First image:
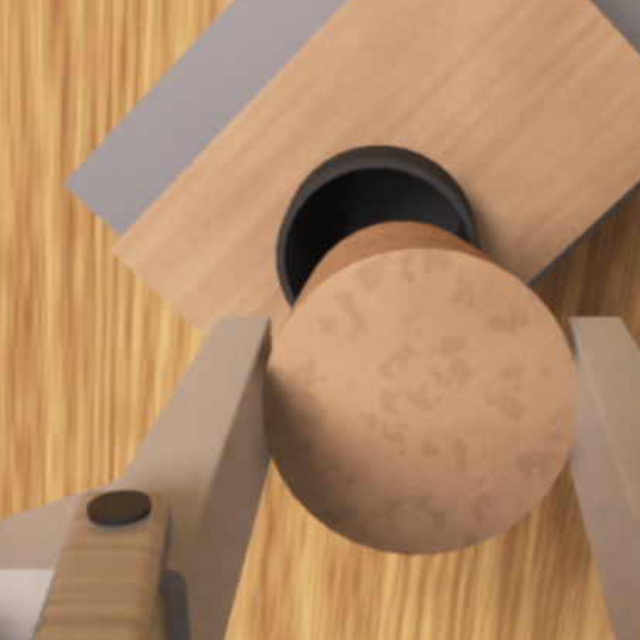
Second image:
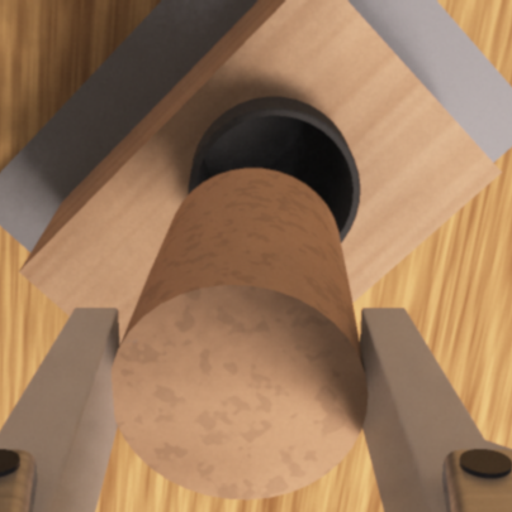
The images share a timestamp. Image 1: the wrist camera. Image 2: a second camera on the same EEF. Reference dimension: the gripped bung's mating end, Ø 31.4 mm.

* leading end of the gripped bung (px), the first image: (402, 323)
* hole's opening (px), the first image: (378, 260)
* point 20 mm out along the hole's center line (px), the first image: (373, 294)
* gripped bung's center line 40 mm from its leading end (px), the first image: (418, 393)
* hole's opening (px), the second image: (274, 194)
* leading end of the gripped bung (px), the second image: (253, 249)
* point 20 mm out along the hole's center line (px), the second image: (277, 223)
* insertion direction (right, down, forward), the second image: [0.00, -0.39, 0.92]
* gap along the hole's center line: 34.7 mm
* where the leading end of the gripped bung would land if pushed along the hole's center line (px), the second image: (251, 195)
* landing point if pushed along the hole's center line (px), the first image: (405, 259)
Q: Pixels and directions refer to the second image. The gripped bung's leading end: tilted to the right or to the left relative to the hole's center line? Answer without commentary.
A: right
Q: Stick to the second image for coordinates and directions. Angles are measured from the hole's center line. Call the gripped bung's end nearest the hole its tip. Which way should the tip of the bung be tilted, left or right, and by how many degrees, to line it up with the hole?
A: Left, 4 degrees
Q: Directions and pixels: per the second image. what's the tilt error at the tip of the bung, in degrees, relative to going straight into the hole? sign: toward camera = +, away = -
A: +7°
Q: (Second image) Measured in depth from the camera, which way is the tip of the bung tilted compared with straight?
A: Toward the camera
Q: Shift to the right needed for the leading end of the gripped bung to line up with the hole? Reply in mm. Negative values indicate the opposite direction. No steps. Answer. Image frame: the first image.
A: -4.5
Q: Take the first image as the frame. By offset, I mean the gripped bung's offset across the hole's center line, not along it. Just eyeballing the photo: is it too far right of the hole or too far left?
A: It's too far right.
